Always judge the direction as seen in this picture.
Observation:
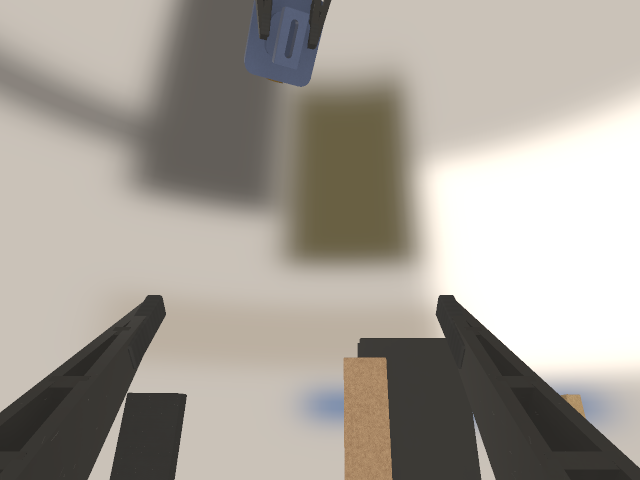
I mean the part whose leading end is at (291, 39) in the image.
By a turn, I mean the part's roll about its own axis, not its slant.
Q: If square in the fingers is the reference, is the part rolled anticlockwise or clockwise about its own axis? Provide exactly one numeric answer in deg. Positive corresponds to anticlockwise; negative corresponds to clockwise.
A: -5
